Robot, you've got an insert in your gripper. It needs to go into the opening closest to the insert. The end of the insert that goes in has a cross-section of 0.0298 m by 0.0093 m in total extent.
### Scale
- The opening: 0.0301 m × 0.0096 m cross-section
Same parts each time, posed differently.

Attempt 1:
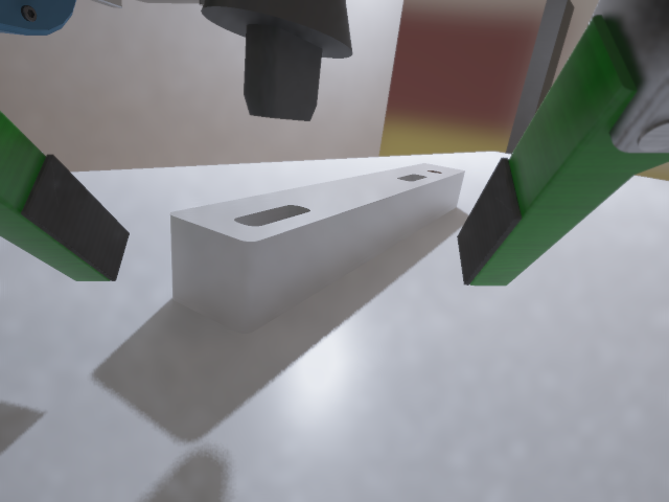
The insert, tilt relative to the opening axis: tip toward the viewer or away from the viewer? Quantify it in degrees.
2° toward
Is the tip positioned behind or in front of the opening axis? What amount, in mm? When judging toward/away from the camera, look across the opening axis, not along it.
0.1 mm in front
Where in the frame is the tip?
[282, 118]
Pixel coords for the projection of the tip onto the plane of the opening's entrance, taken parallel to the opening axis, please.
[275, 214]
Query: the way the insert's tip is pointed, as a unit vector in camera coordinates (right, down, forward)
[-0.12, 0.94, 0.32]

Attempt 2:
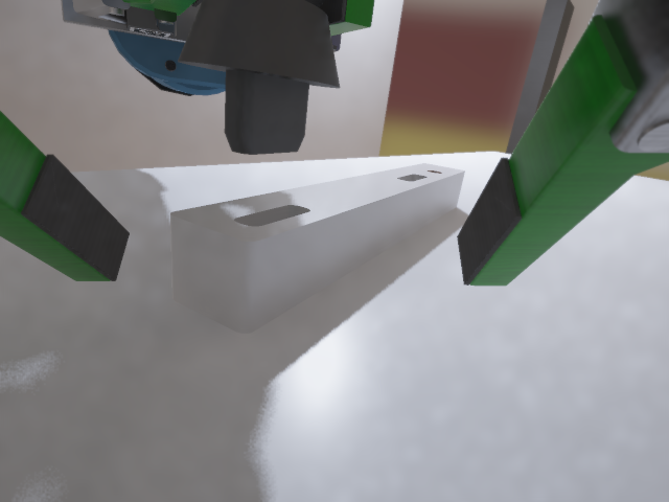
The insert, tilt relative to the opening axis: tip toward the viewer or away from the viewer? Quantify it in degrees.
0°
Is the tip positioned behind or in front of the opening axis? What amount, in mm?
3.3 mm behind
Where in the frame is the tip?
[266, 151]
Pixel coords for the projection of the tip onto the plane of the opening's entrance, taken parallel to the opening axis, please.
[263, 210]
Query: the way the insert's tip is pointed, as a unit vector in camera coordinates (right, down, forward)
[-0.12, 0.93, 0.35]

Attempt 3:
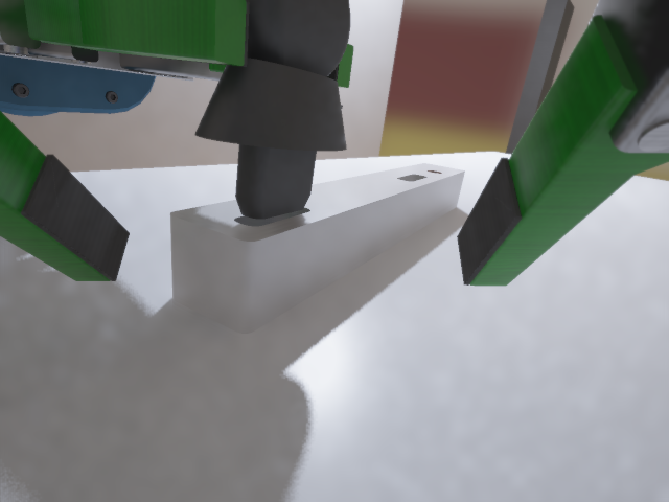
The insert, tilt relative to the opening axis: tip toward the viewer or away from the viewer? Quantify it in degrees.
1° toward
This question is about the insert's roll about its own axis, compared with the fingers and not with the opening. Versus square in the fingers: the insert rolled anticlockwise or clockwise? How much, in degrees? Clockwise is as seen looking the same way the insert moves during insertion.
0°
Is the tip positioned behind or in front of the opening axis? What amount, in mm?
2.9 mm in front
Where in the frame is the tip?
[274, 210]
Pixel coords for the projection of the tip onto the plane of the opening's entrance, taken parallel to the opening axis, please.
[274, 217]
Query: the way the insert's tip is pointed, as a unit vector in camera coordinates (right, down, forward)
[-0.15, 0.93, 0.32]

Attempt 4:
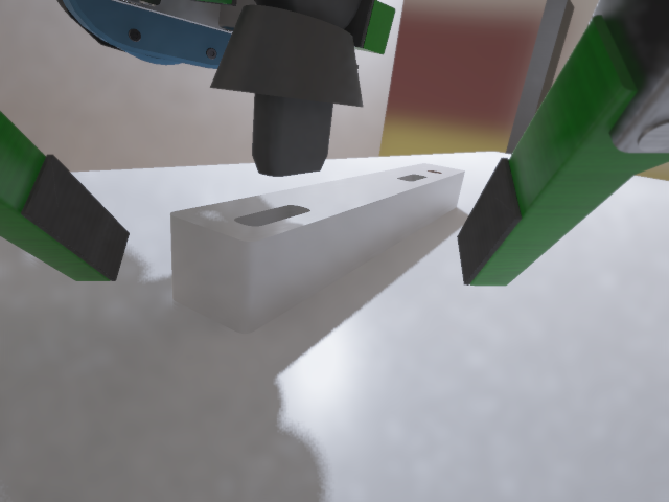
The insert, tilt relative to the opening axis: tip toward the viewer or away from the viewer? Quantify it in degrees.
0°
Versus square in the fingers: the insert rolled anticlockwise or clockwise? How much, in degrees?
21° anticlockwise
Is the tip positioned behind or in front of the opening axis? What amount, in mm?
0.4 mm behind
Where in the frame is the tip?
[291, 171]
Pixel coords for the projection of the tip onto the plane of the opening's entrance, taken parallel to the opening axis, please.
[287, 215]
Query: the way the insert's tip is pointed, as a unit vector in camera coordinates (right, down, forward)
[-0.12, 0.93, 0.35]

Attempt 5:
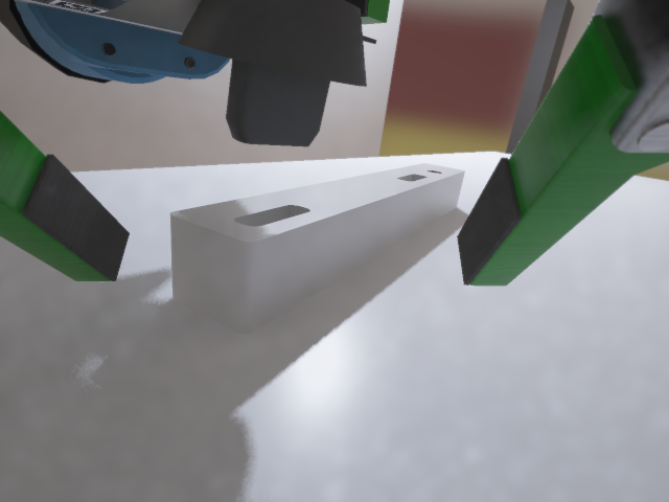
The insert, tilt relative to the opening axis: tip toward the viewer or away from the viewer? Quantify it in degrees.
7° away
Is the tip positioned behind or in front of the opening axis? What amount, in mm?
1.9 mm behind
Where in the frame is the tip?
[272, 141]
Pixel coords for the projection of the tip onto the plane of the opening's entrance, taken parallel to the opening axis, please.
[268, 212]
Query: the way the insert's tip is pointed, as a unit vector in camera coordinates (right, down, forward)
[-0.24, 0.87, 0.44]
